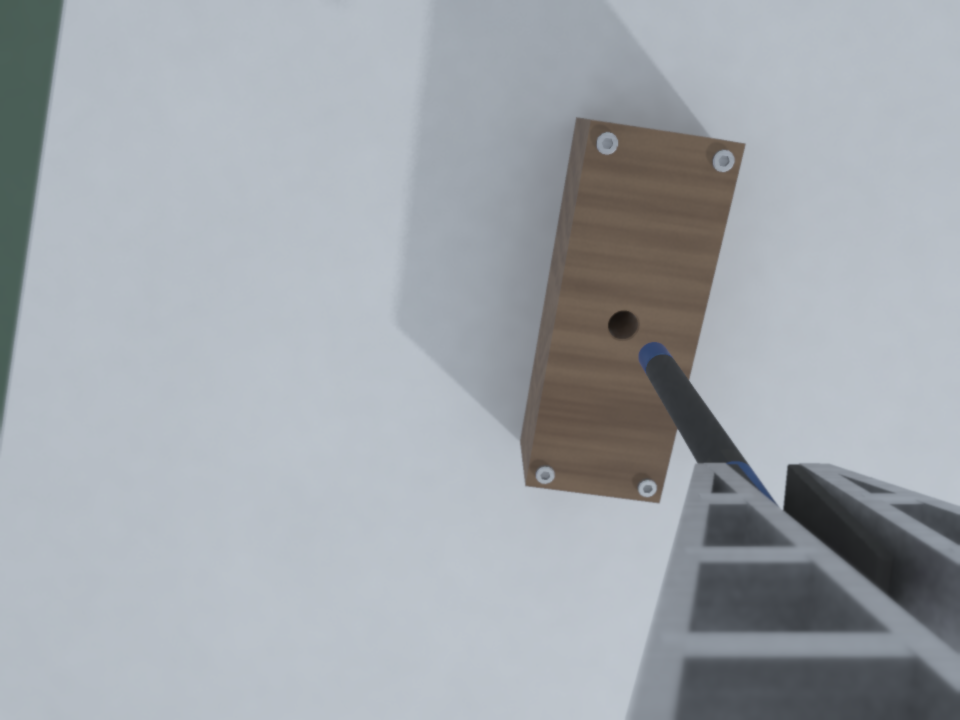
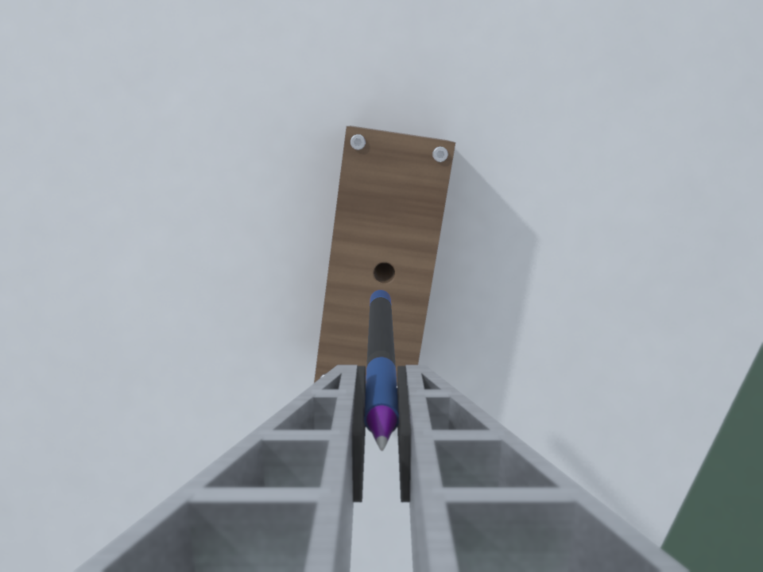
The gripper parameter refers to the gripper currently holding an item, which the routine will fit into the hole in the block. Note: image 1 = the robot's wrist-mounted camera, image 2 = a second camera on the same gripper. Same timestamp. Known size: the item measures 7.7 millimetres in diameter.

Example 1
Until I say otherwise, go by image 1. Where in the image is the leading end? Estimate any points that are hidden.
[652, 355]
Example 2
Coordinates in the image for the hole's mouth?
[623, 325]
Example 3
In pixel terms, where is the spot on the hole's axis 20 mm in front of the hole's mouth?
[635, 344]
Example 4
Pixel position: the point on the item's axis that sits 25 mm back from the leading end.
[674, 389]
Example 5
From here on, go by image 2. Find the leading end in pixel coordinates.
[380, 299]
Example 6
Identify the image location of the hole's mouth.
[384, 273]
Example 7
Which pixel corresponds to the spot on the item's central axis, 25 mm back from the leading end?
[380, 319]
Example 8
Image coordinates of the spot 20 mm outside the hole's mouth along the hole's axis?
[384, 284]
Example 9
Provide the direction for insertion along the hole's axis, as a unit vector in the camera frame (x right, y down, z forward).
[0.00, -0.25, 0.97]
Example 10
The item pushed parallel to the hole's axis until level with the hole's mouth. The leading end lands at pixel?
[380, 277]
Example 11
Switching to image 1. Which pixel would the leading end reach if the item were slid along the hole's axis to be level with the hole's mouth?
[628, 319]
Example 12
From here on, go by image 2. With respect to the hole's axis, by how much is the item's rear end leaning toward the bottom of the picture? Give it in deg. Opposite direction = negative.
0
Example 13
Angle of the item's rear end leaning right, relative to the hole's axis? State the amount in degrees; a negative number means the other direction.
0
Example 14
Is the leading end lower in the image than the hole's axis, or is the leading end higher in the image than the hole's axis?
Lower
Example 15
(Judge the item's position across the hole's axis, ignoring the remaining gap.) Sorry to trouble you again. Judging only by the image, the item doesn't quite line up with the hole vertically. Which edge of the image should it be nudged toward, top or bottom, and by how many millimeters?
Top, 2 mm
